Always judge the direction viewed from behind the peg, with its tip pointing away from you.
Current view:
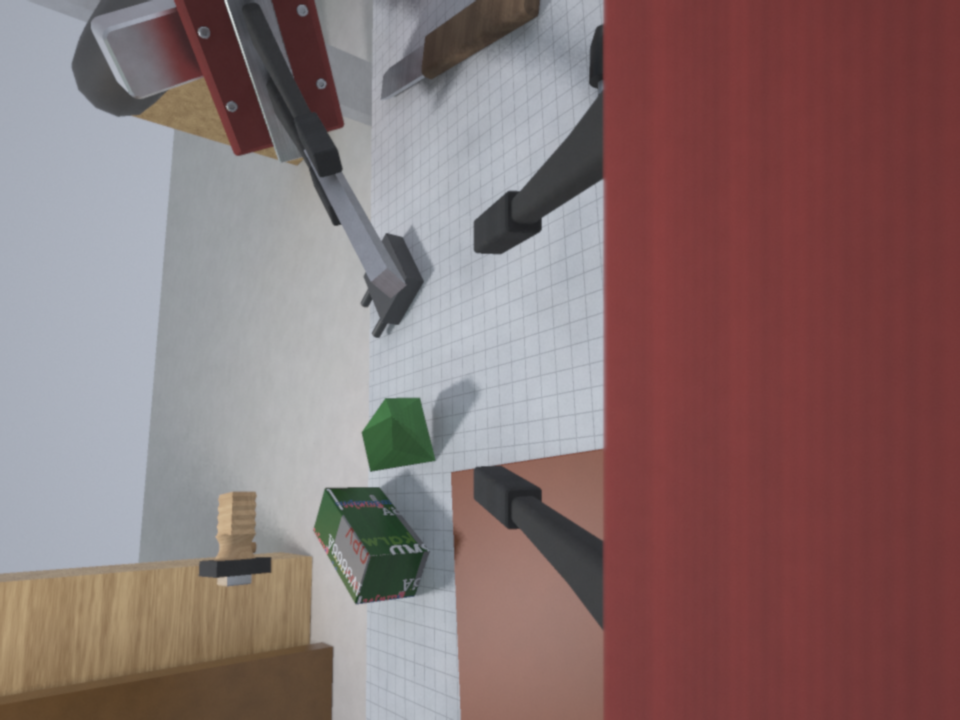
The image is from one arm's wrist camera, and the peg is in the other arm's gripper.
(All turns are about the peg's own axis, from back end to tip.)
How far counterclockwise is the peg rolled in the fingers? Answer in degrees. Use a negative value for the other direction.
-29
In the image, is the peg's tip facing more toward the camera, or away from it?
toward
